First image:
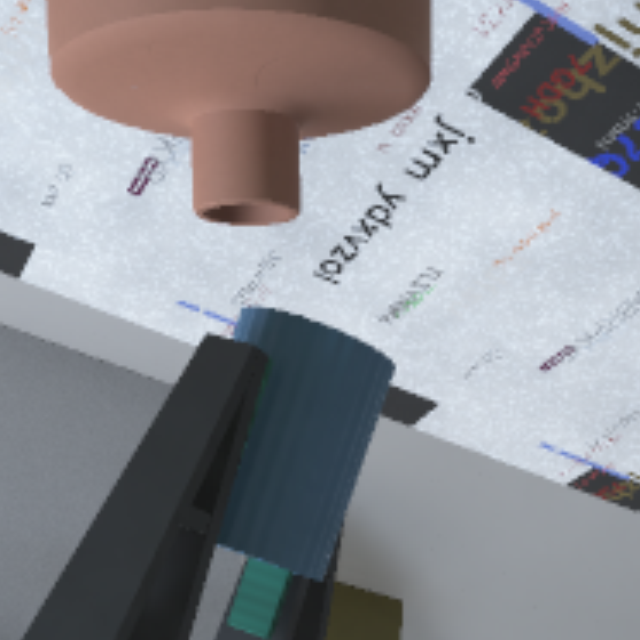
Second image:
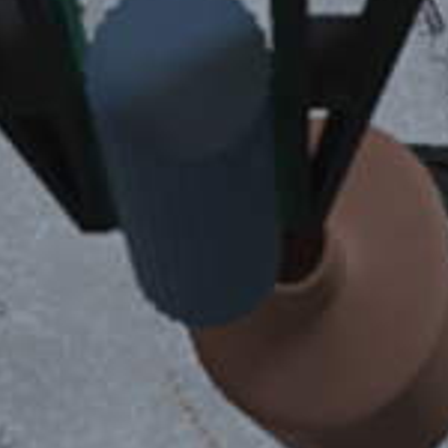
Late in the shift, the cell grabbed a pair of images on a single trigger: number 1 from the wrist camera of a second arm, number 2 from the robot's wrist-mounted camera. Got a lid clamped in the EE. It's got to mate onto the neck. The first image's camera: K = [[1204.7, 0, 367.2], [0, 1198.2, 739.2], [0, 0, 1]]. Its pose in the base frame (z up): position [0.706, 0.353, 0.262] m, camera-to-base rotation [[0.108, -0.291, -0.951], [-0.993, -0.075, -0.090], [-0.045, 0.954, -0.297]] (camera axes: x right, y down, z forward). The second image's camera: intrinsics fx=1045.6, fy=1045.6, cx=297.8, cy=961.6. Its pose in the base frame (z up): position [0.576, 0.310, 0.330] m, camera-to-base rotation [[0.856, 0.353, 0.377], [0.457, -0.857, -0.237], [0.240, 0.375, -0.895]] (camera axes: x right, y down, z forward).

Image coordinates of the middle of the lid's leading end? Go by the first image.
(318, 339)

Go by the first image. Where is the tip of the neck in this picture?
(247, 214)

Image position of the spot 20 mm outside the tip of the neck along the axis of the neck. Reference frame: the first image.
(253, 400)

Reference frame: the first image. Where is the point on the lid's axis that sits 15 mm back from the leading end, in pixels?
(277, 462)

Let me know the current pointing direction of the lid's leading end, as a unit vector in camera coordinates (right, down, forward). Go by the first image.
[0.33, -0.94, -0.10]

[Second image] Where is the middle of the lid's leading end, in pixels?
(206, 254)

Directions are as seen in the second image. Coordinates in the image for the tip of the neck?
(290, 244)

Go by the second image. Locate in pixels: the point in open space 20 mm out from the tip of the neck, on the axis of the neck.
(248, 177)

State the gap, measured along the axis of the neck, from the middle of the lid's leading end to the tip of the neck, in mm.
12.8

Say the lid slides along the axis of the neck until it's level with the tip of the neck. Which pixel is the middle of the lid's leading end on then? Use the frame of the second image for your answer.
(236, 290)

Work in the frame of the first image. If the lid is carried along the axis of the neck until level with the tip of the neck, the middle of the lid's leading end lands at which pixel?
(316, 224)

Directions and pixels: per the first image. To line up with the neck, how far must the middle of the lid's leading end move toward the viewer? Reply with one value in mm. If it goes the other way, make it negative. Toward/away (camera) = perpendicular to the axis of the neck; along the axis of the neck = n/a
4.8

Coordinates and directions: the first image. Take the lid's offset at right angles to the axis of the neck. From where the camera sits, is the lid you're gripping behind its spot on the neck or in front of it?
Behind

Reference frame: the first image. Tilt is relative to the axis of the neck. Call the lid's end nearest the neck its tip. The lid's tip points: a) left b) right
b

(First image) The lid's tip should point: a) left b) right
a

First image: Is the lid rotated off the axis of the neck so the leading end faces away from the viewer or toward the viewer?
Away

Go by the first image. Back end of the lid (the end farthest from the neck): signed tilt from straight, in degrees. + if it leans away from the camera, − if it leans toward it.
-4.1°

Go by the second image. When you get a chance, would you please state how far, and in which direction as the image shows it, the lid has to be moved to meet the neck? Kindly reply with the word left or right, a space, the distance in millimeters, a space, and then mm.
right 7.7 mm

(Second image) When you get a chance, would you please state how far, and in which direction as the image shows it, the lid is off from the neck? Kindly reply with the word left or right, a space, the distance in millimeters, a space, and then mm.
left 7.7 mm

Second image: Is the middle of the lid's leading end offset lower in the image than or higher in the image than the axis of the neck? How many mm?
4.9 mm lower

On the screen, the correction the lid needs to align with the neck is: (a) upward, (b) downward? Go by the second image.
(a) upward
